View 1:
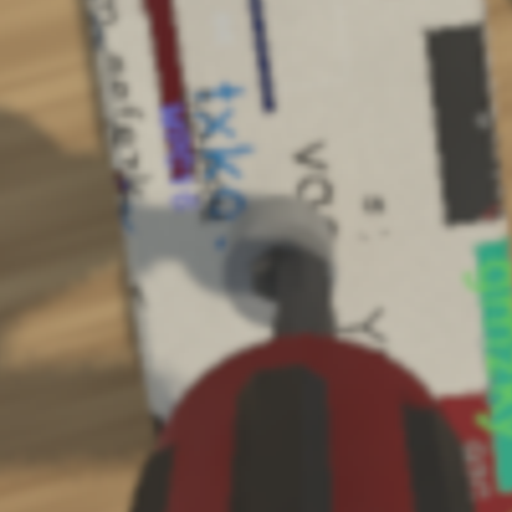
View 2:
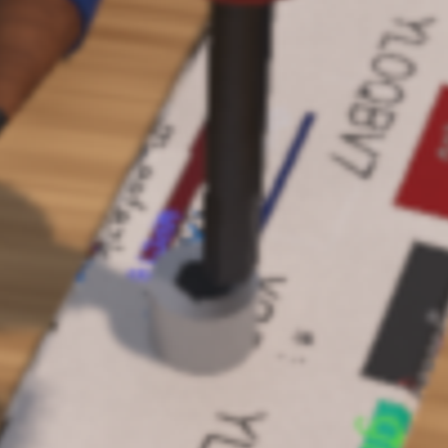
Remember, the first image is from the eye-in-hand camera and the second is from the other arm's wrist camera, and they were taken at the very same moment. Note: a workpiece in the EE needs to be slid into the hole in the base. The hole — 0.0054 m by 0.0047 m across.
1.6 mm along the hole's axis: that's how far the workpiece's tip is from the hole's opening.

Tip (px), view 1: [304, 275]
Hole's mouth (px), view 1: [280, 276]
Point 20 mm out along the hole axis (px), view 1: [278, 375]
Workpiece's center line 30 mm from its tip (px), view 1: [307, 437]
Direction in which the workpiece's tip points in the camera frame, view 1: [-0.04, -0.26, 0.96]
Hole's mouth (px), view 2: [204, 279]
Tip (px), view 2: [229, 268]
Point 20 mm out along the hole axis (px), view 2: [210, 95]
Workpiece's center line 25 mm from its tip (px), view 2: [240, 29]
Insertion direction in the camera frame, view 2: [0.00, 0.62, 0.78]
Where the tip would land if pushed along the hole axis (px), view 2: [229, 282]
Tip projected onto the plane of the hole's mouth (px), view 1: [304, 268]
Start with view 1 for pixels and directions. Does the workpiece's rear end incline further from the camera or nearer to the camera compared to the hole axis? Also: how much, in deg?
0°
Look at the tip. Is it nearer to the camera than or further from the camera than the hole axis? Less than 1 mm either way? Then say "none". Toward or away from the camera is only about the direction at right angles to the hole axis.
none
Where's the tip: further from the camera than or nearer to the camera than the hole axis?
Nearer
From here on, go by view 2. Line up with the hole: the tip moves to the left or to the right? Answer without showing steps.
Left
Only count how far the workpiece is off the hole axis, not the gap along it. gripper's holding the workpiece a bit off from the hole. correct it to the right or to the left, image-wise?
to the left
